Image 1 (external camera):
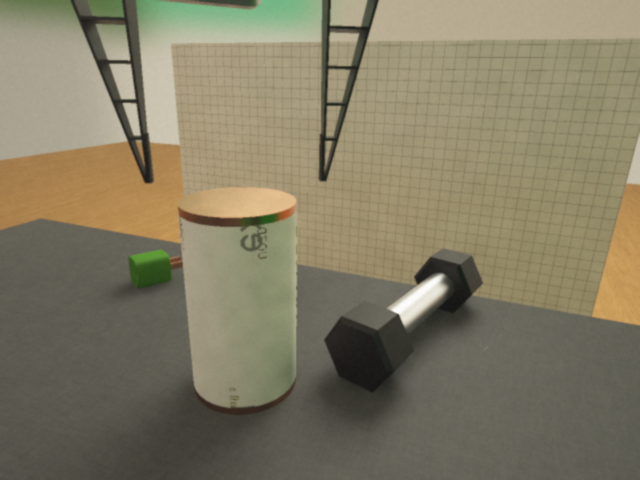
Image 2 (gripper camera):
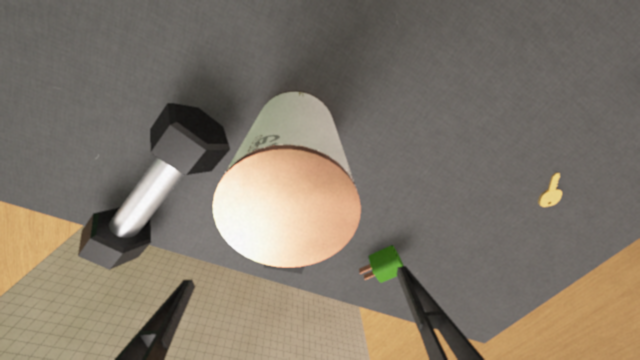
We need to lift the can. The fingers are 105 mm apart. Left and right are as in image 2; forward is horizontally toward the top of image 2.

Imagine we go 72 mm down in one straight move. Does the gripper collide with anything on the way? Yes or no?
No
